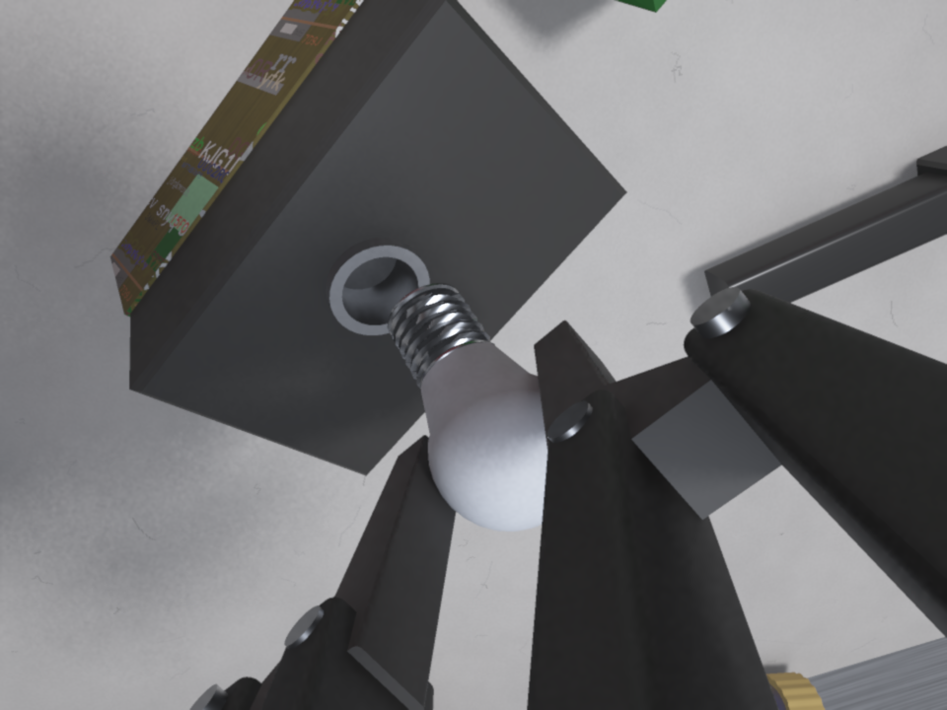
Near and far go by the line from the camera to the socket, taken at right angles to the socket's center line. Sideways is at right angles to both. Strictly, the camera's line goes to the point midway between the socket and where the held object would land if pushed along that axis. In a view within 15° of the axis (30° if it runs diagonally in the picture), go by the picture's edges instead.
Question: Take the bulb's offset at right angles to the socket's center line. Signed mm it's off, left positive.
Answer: -5 mm

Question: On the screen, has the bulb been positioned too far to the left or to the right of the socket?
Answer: It has been positioned too far to the right.

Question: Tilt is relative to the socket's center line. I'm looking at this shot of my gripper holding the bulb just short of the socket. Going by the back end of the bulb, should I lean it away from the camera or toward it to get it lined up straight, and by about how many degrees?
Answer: Toward the camera, 17°

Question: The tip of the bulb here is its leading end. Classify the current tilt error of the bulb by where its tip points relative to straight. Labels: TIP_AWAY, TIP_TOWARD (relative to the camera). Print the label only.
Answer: TIP_TOWARD

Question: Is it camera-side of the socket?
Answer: Yes.

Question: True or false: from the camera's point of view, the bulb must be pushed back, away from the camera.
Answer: True
